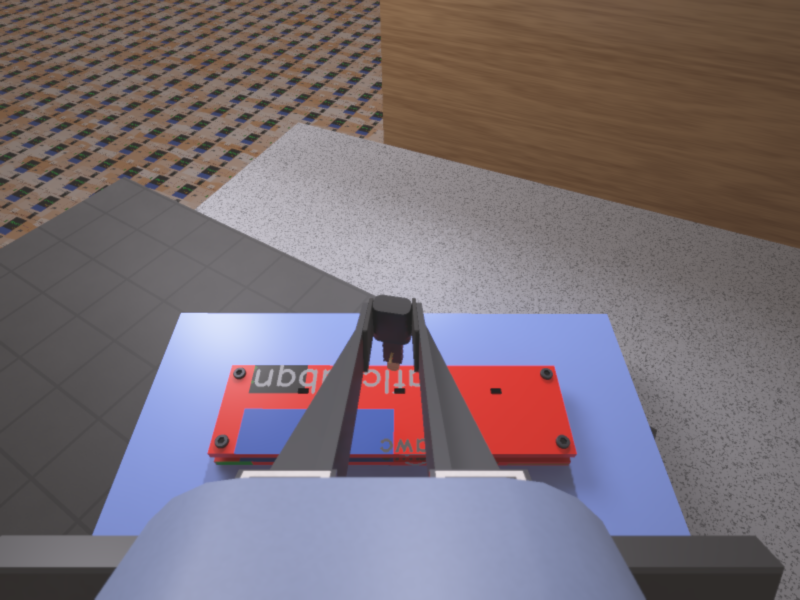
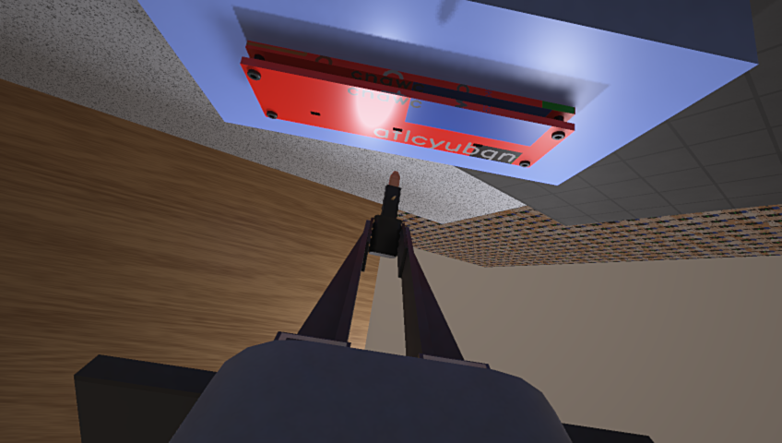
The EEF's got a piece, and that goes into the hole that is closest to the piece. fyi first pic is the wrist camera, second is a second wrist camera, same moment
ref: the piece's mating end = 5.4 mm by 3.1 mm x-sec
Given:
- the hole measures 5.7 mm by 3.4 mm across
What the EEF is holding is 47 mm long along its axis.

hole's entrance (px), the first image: (399, 391)
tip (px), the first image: (393, 369)
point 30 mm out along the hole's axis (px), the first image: (399, 358)
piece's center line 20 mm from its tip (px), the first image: (393, 345)
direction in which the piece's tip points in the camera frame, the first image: [0.00, 0.63, 0.78]
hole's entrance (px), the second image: (397, 129)
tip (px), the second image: (396, 171)
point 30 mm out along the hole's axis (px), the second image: (389, 176)
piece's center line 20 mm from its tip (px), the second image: (390, 205)
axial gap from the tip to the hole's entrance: 28.2 mm
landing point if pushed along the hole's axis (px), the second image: (403, 126)
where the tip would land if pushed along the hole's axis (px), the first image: (393, 400)
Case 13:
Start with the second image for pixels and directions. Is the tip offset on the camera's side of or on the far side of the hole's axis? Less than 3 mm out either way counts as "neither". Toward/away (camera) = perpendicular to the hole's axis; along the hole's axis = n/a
camera's side
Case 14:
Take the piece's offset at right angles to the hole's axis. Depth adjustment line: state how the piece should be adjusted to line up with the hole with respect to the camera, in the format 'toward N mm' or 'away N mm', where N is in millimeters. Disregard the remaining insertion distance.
away 5.0 mm
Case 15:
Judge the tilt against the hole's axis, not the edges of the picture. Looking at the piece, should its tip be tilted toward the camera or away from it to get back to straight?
toward
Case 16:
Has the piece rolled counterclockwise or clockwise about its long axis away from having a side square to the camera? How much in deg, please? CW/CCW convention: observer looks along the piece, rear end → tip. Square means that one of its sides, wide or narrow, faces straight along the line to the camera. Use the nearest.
Can't tell exactly from this view: somewhere between 35° clockwise and 13° counterclockwise. A closer look or another angle would help.
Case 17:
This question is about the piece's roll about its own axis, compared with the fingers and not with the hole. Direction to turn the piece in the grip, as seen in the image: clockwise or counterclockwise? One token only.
counterclockwise
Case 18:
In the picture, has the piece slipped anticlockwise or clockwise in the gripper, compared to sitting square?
clockwise
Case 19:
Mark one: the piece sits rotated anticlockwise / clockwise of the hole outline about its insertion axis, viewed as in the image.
clockwise
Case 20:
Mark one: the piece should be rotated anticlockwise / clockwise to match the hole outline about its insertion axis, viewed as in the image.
anticlockwise
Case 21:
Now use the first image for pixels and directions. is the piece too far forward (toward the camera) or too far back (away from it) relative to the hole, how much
too far forward, 5.1 mm
